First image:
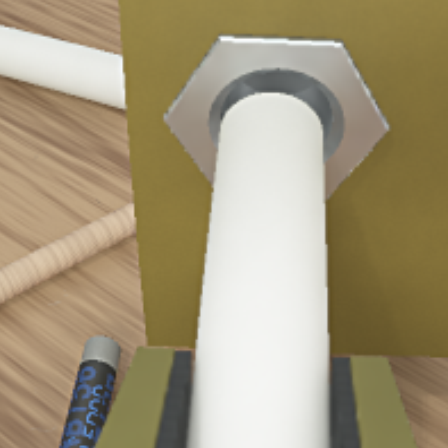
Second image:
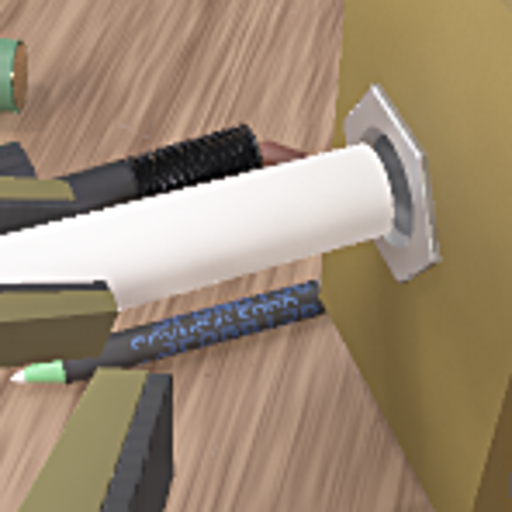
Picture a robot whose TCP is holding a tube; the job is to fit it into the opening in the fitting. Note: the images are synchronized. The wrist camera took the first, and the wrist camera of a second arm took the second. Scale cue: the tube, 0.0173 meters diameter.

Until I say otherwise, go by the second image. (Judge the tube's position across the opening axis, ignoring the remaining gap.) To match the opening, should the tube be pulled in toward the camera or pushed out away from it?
Pulled in
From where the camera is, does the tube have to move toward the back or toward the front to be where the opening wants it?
front
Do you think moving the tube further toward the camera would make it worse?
No
